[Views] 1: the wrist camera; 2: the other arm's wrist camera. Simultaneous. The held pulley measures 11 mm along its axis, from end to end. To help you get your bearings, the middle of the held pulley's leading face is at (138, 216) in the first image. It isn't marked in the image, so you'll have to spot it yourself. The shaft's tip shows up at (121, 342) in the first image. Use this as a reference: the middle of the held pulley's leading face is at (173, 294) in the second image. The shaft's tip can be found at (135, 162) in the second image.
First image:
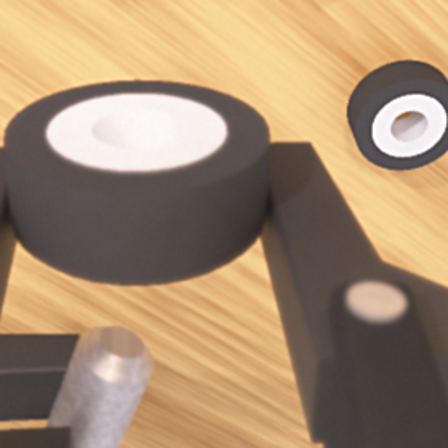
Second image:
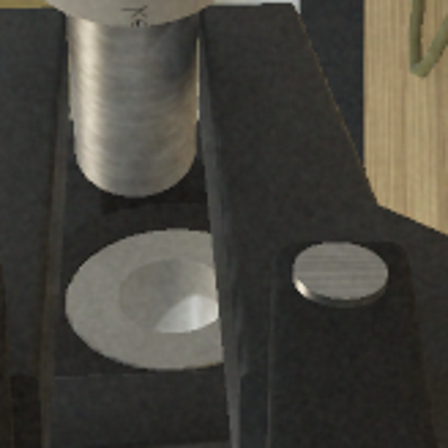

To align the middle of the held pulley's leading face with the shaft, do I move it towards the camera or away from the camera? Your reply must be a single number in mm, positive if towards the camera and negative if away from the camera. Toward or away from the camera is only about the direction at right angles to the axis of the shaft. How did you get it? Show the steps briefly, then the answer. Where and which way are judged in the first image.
The first image: leading end at (138, 216), shaft at (121, 342)
The second image: leading end at (173, 294), shaft at (135, 162)
Let g be the gap along the axis, d the offset away from the first image's camera, and s the offset to the right in the first image
s ≈ -3.6 mm
In the first image it looks 13.5 mm out along the axis: 0.78 g + 0.62 d + 0.01 s = 13.5
In the second image it looks 3.1 mm across the axis (right is positive): 0.98 d - 0.22 s = 3.1
Solving: g = 15.5 mm, d = 2.4 mm
So: 2.4
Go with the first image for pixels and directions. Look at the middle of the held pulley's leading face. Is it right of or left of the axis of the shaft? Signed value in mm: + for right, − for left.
-3.6
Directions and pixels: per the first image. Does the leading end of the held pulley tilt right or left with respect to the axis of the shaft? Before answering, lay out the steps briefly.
Leading end at (138, 216)
10 mm back along its center line: (137, 137)
If it were straight, that would be at (167, 142)
The difference has a component of 30.0 px left
At about 9.25 px/mm, that's 30.0 / 9.25 = 3.2 mm
Its back end leans asin(3.2 / 10) = 19° that way, so its leading end points right
So: Right
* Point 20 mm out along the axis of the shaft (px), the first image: (177, 205)
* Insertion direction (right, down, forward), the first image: [-0.32, 0.84, 0.45]
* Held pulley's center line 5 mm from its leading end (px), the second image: (175, 338)
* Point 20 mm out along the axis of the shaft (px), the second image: (138, 293)
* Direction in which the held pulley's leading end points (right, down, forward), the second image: [-0.05, -0.87, -0.48]
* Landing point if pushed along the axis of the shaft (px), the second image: (175, 191)
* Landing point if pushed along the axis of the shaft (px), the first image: (98, 319)
